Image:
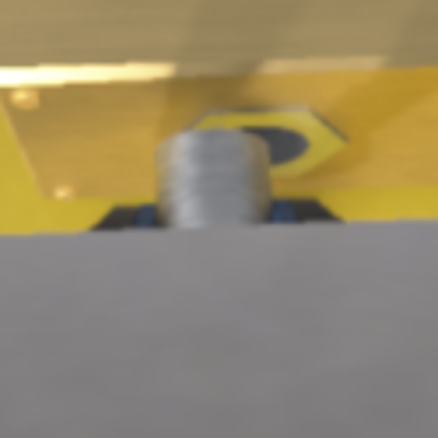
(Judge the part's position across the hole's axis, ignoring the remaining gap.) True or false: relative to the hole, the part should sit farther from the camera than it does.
True

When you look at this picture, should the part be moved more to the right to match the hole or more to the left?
right

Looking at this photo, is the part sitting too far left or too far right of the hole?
It's sitting too far left.

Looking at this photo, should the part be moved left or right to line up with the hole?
It should be moved right.
